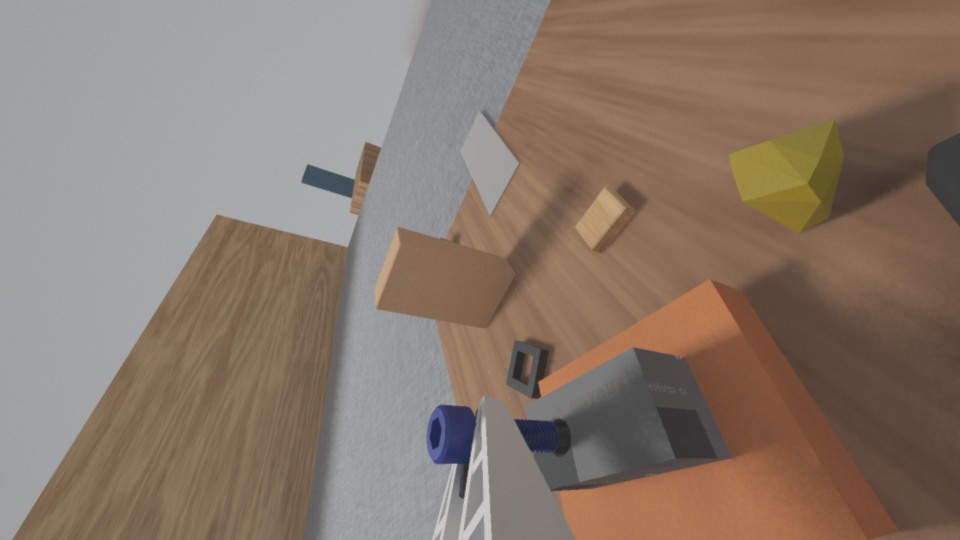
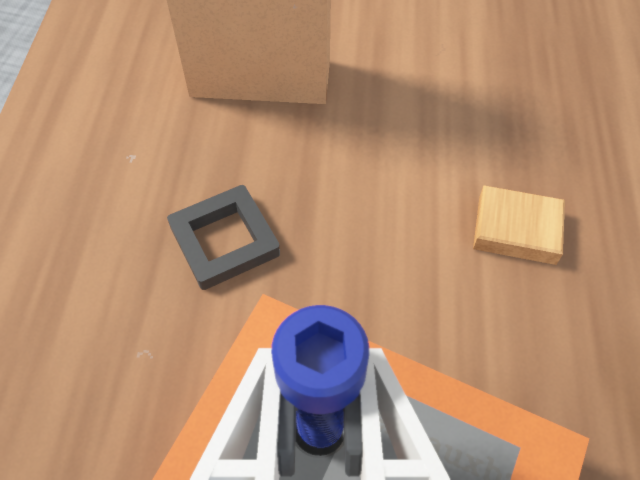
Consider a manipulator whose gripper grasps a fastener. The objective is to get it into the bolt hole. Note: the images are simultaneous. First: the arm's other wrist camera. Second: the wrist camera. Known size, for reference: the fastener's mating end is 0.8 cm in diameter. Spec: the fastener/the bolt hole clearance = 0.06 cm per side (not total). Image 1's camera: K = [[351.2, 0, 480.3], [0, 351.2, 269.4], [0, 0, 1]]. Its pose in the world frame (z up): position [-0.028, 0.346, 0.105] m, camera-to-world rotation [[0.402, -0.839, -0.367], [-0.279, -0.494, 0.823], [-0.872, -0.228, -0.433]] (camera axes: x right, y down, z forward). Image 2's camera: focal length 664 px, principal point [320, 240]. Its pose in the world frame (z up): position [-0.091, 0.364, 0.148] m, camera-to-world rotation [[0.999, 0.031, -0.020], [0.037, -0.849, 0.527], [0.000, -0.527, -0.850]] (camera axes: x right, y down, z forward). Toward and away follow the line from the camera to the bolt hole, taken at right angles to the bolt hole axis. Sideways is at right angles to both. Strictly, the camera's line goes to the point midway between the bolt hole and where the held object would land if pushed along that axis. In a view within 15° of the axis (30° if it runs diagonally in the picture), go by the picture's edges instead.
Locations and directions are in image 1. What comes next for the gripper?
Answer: It's lined up and straight, so push it straight in.
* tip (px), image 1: [550, 436]
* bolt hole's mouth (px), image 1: [558, 436]
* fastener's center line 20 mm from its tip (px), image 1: [486, 434]
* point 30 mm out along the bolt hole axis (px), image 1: [459, 433]
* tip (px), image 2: [320, 424]
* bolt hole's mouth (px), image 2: [319, 428]
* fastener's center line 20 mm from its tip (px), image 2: [320, 383]
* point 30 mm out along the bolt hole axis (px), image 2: [319, 363]
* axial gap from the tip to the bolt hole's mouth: 3.0 mm
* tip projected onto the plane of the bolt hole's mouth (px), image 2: [320, 429]
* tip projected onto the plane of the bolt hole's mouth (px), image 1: [559, 436]
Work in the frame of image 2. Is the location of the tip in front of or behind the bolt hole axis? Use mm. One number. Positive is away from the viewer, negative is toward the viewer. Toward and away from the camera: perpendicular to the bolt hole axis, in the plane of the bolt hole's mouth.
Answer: -0.3
